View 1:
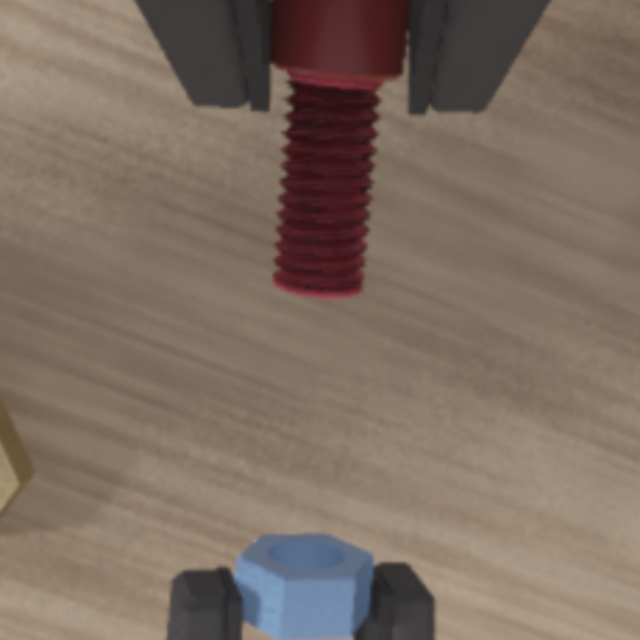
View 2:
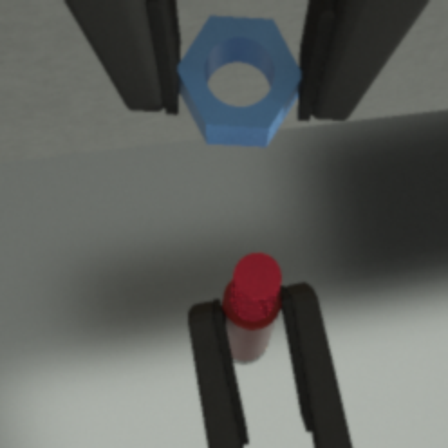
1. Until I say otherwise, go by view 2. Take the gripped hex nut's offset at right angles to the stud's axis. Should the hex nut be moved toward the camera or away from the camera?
toward the camera
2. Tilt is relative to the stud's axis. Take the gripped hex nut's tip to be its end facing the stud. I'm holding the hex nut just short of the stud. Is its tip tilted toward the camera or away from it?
Away from the camera.
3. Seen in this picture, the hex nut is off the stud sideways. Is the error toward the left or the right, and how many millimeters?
Toward the left, 7.5 mm
